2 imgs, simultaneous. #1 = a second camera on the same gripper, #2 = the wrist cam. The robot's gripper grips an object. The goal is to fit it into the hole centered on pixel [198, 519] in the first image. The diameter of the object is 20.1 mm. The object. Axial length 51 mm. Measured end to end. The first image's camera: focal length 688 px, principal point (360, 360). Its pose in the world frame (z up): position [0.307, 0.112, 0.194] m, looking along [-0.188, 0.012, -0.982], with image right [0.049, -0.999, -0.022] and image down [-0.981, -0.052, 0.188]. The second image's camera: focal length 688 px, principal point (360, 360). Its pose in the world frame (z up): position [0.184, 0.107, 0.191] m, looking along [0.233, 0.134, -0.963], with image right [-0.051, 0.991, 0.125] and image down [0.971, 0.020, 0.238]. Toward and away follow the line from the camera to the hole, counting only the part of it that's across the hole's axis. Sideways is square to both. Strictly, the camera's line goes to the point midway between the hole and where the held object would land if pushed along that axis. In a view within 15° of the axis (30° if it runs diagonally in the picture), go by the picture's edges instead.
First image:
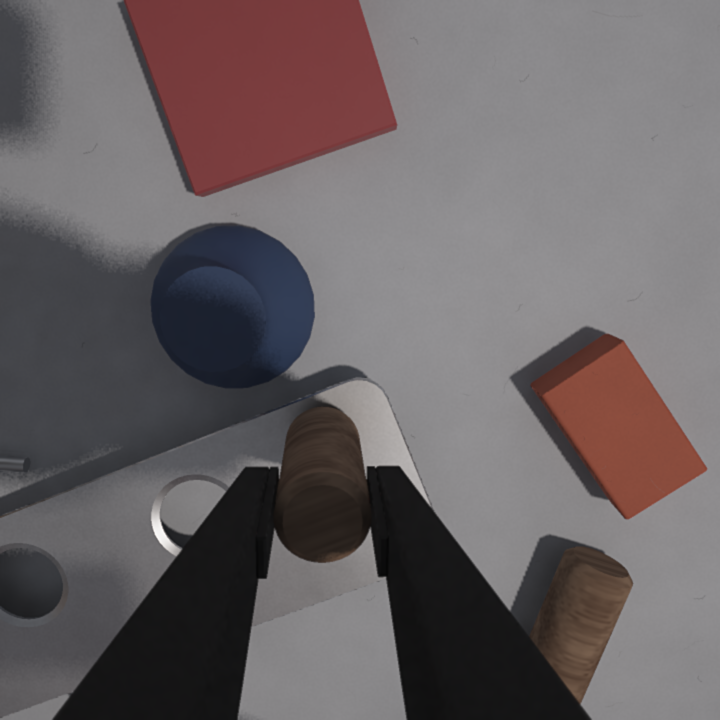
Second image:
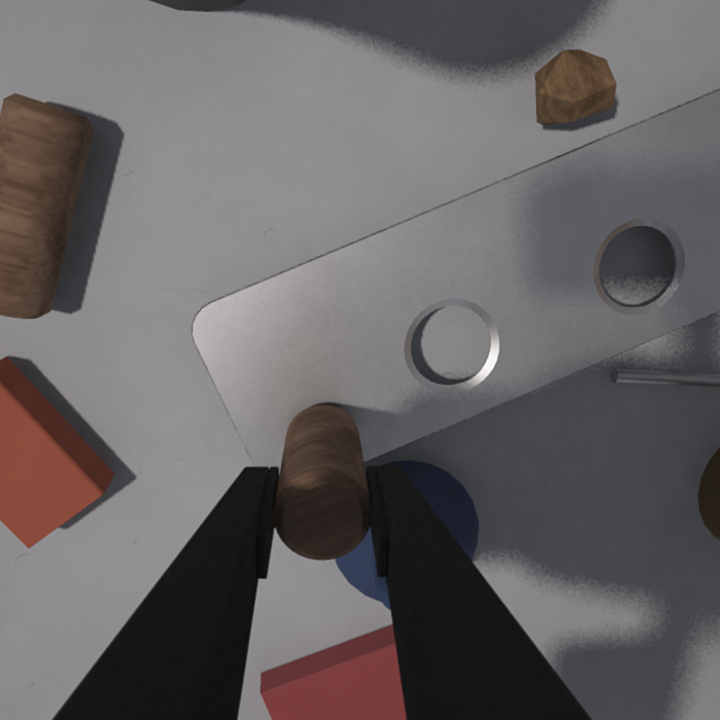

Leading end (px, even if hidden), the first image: (322, 439)
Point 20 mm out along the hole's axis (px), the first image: (178, 551)
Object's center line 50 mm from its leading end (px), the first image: (322, 520)
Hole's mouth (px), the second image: (452, 347)
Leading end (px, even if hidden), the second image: (322, 438)
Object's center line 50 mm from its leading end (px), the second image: (322, 518)
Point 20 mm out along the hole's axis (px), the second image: (472, 365)
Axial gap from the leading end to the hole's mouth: 1.7 mm
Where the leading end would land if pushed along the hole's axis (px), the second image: (322, 435)
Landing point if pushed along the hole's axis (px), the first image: (323, 438)

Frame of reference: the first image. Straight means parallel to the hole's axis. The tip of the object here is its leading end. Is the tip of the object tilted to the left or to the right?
The tip is tilted to the left.

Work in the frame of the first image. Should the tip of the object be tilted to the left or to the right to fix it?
The tip should be tilted to the right.

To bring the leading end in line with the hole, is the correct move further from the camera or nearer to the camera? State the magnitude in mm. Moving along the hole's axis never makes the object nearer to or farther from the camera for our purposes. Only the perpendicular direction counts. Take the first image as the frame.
Further, 37.0 mm

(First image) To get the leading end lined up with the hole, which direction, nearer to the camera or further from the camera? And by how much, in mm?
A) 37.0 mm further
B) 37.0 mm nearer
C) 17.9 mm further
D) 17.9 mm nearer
A

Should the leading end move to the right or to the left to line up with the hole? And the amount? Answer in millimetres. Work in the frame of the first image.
Left, 22.3 mm

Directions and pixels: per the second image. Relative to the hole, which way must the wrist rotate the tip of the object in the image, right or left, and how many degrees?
Left, 3 degrees

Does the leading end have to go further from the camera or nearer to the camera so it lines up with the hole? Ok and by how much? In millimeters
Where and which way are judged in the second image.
Nearer, 3.5 mm

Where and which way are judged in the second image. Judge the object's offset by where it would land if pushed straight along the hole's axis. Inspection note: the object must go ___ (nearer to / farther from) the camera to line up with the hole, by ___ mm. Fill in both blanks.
Nearer to, 3.5 mm
